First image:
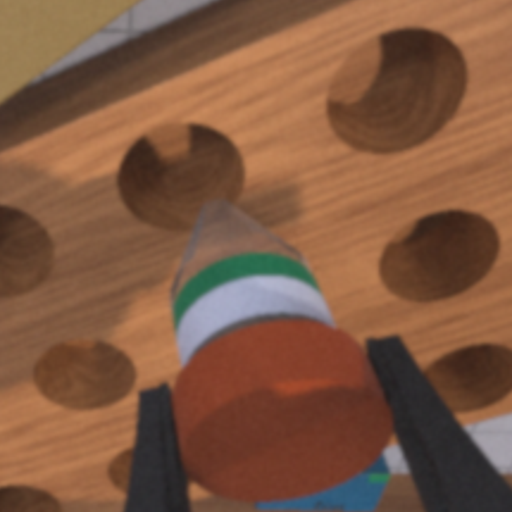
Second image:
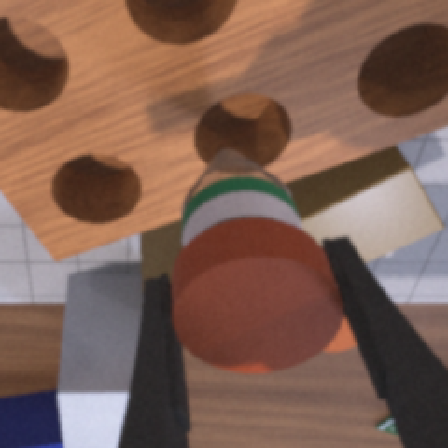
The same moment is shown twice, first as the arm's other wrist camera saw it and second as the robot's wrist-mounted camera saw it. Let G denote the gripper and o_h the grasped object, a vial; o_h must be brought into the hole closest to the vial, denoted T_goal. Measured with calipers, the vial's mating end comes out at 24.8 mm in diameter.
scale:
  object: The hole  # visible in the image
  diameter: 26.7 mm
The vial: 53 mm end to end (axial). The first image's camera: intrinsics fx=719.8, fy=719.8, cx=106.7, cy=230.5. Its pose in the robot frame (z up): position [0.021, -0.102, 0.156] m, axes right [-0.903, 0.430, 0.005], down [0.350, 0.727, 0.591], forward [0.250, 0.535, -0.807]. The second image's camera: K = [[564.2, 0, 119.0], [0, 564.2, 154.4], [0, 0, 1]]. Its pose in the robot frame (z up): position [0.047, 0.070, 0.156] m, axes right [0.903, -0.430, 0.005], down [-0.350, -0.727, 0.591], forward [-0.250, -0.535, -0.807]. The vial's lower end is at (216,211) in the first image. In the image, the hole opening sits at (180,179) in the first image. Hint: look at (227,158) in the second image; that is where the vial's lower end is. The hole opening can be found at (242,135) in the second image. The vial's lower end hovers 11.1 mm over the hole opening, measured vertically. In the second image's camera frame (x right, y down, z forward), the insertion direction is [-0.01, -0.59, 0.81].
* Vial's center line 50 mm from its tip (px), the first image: (281,428)
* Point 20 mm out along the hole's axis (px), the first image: (190,236)
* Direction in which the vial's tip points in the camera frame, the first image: [-0.07, -0.64, 0.76]
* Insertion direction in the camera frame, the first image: [-0.01, -0.59, 0.81]
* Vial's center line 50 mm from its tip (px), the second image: (254,306)
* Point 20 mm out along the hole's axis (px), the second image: (257,182)
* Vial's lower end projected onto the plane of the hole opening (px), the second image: (220,134)
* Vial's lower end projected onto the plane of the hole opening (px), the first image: (209,181)
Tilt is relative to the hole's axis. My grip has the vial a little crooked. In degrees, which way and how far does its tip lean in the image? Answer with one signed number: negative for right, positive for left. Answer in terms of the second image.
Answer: -2°
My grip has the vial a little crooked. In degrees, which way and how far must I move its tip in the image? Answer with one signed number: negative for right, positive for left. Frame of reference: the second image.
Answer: 2°
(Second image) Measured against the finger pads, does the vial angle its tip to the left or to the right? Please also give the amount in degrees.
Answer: Right, 2°
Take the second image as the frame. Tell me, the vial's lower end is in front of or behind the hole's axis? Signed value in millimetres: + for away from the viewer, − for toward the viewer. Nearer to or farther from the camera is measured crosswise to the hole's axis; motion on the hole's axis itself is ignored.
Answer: -2
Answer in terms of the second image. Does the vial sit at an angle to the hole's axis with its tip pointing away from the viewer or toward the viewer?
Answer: Away
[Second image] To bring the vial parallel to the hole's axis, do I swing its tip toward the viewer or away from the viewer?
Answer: Toward
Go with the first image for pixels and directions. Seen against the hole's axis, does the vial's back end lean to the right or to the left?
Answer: Right
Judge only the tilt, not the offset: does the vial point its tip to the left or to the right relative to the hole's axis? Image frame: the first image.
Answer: Left
